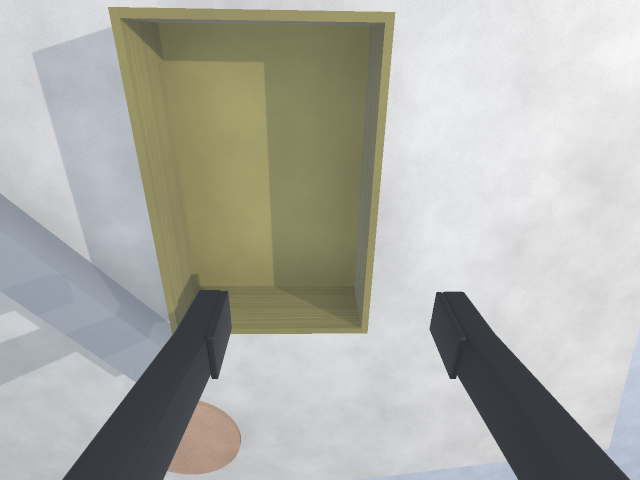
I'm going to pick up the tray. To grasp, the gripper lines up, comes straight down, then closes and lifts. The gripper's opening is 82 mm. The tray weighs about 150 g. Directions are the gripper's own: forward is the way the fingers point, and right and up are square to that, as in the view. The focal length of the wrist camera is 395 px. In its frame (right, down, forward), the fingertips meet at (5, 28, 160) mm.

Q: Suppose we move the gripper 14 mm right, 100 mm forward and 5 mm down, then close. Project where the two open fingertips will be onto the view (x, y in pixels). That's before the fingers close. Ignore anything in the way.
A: (281, 221) and (409, 222)

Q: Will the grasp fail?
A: No

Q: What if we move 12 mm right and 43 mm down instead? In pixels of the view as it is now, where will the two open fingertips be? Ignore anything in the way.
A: (264, 388) and (444, 387)

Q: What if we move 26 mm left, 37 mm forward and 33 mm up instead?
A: (181, 199) and (365, 201)

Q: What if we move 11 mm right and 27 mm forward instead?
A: (265, 274) and (440, 275)

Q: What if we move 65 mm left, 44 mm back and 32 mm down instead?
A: (19, 464) and (265, 463)
